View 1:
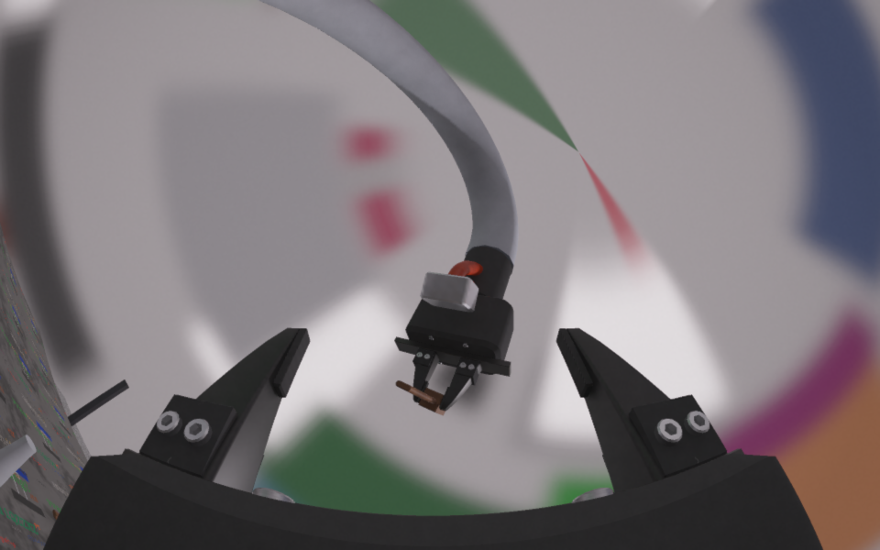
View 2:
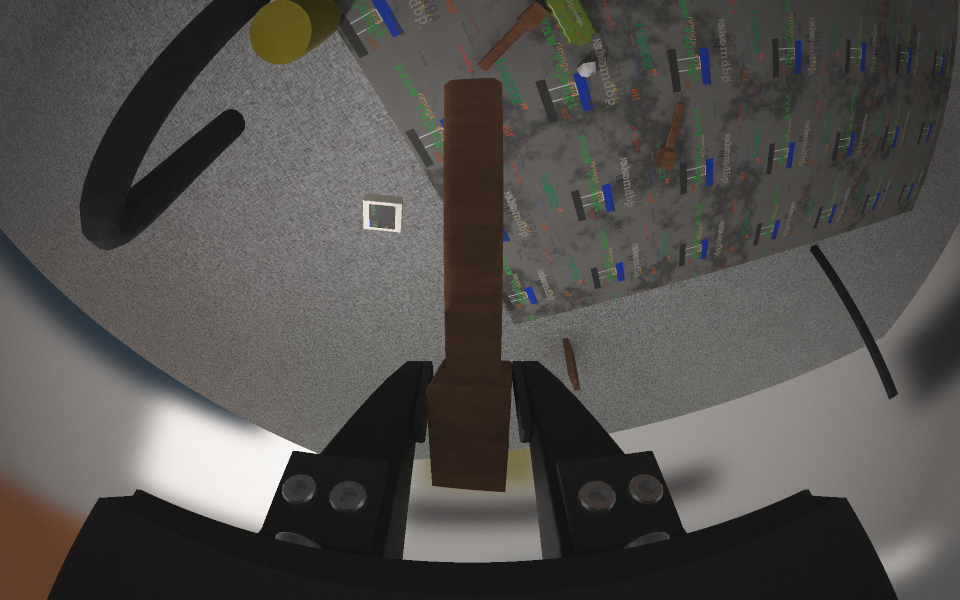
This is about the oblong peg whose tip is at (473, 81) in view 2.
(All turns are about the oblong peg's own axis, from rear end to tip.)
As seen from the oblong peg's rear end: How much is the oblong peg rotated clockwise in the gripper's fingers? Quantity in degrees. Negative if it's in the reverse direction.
-7
